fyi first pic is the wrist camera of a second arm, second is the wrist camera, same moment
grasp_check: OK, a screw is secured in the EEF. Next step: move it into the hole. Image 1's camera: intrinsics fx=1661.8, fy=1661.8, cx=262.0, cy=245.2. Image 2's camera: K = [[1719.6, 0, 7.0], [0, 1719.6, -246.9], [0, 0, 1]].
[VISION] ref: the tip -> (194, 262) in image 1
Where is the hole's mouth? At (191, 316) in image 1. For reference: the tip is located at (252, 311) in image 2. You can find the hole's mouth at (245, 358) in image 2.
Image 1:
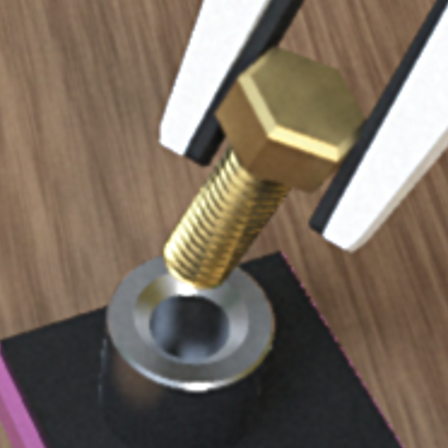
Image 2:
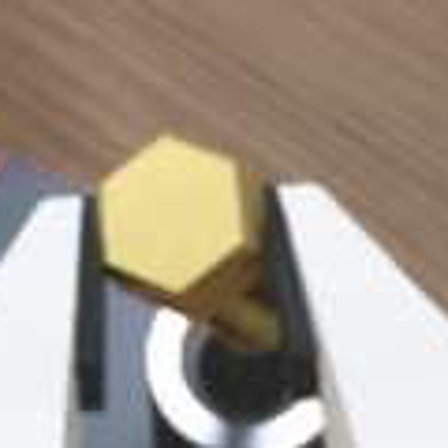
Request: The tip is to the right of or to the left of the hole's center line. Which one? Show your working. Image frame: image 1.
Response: Tip at (194, 262), hole at (191, 316)
Gap along the axis ≈ 9.6 mm
Pushed straight in, it lands at (186, 314)
Its miss has a component of 5.9 px to the left
Scale that way ≈ 8.82 px/mm
Offset = 5.9 / 8.82 = 0.7 mm
Answer: Left
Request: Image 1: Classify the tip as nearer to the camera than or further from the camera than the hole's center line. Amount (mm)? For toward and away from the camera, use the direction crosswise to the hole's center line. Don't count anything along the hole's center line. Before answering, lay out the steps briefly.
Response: Image 1: tip at (194, 262), hole at (191, 316)
Image 2: tip at (252, 311), hole at (245, 358)
Let g be the gap along the axis, d the offset away from image 1's camera, and s the offset to the right in image 1
s ≈ -0.7 mm
In image 1 it looks 5.9 mm out along the axis: 0.6 g + 0.8 d = 5.9
In image 2 it looks 4.1 mm out along the axis: 0.42 g - 0.77 d - 0.48 s = 4.1
Solving: g = 9.5 mm, d = 0.3 mm
Answer: Further, 0.3 mm
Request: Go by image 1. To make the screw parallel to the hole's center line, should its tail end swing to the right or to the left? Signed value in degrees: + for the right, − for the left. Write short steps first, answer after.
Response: Tip at (194, 262)
20 mm back along its center line: (272, 149)
If it were straight, that would be at (215, 139)
The difference has a component of 58.2 px to the right
At about 9.98 px/mm, that's 58.2 / 9.98 = 5.8 mm
Its tail end leans asin(5.8 / 20) = 17° that way, so its tip points to the left
Answer: -17
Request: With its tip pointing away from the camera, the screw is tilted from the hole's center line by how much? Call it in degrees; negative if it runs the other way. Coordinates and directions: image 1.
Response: -2
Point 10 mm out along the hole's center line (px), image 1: (200, 262)
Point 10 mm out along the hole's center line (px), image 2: (245, 310)
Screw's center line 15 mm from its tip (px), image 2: (212, 262)
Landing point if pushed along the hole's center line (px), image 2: (252, 357)
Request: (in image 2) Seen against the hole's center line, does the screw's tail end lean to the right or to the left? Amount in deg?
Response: Left, 13 deg
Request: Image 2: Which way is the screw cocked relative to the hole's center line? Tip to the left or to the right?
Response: Right
